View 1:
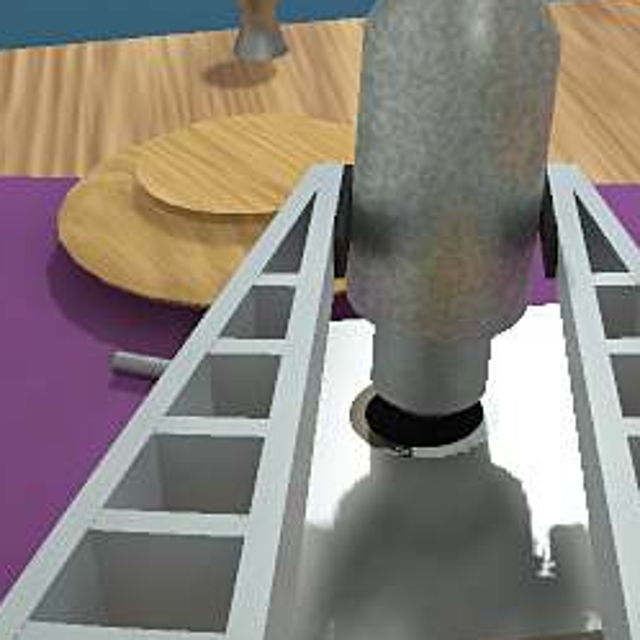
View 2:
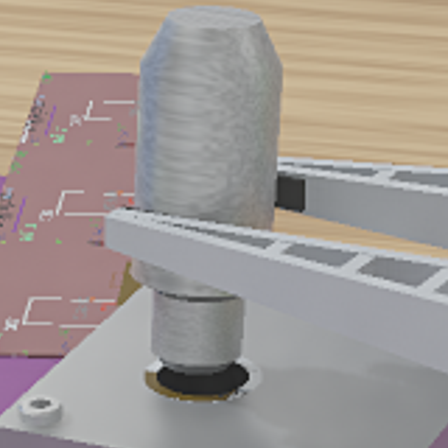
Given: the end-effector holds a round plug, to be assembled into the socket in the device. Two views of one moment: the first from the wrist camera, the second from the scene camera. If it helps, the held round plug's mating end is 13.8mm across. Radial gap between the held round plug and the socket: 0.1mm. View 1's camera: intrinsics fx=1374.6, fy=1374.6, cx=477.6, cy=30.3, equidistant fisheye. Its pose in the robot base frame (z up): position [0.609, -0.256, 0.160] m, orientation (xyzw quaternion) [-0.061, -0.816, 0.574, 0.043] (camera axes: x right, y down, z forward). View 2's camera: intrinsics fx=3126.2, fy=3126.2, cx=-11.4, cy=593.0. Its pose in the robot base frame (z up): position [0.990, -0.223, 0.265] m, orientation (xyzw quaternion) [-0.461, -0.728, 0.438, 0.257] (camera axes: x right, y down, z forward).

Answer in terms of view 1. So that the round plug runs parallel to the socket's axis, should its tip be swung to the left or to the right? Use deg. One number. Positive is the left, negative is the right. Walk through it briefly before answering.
Tip at (427, 394)
30 mm back along its center line: (449, 167)
If it were straight, that would be at (422, 166)
The difference has a component of 27.3 px to the right
At about 9.22 px/mm, that's 27.3 / 9.22 = 3.0 mm
Its upper end leans asin(3.0 / 30) = 6° that way, so its tip points to the left
So: -6
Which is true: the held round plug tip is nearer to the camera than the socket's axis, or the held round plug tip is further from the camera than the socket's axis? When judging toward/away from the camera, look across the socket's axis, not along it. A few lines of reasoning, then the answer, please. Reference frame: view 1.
View 1: tip at (427, 394), socket at (424, 412)
View 2: tip at (195, 363), socket at (202, 376)
Let g be the gap along the axis, d the offset away from view 1's camera, and s the offset to the right in view 1
s ≈ 0.4 mm
In view 1 it looks 2.2 mm out along the axis: 0.81 g + 0.58 d = 2.2
In view 2 it looks -1.1 mm across the axis (right is positive): -0.88 d + 0.48 s = -1.1
Solving: g = 1.7 mm, d = 1.5 mm
So: Further
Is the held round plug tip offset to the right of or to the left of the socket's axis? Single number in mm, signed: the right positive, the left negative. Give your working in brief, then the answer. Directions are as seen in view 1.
Tip at (427, 394), socket at (424, 412)
Gap along the axis ≈ 1.7 mm
Pushed straight in, it lands at (427, 405)
Its miss has a component of 3.3 px to the right
Scale that way ≈ 8.44 px/mm
Offset = 3.3 / 8.44 = 0.4 mm
So: 0.4
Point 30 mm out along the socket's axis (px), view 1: (419, 186)
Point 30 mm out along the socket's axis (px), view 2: (203, 189)
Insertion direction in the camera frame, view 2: [0.03, 0.87, 0.48]
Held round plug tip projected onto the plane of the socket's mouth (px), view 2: (195, 373)
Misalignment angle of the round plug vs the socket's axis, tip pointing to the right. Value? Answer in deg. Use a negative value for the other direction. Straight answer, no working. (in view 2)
-3
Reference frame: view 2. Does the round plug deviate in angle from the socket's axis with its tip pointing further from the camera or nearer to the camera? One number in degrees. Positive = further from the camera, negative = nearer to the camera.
-5
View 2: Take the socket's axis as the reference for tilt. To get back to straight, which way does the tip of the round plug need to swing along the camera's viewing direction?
Away from the camera
